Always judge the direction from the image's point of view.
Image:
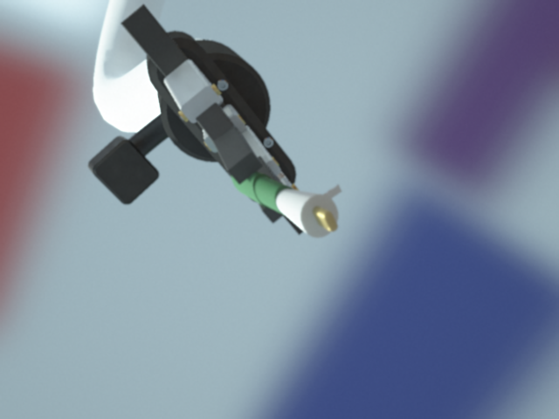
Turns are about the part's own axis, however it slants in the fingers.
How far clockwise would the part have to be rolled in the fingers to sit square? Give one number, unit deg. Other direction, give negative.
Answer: -11
